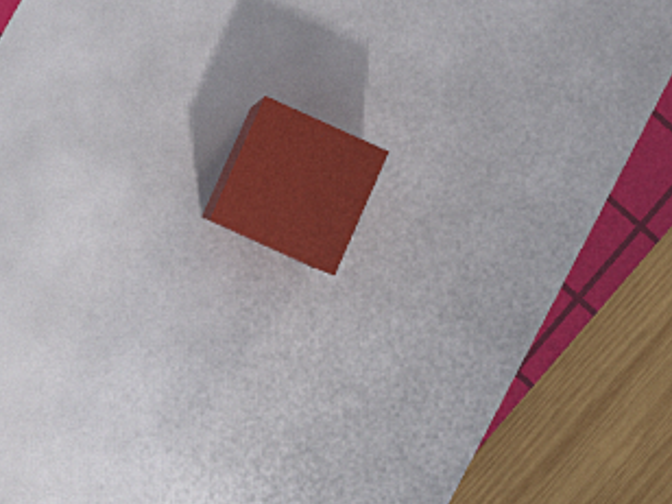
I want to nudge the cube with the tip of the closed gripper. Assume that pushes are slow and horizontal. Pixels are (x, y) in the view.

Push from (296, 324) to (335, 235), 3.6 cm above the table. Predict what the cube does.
It slides, and turns counterclockwise by about 25° (seen from above).
